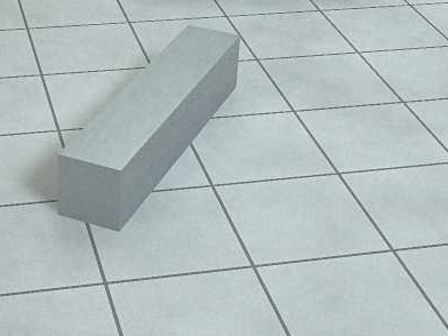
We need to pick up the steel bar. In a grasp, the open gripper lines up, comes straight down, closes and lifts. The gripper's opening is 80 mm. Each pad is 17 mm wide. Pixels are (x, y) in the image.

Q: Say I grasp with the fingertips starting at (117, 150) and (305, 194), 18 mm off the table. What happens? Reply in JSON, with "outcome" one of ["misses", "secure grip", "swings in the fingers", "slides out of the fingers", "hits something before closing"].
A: {"outcome": "hits something before closing"}
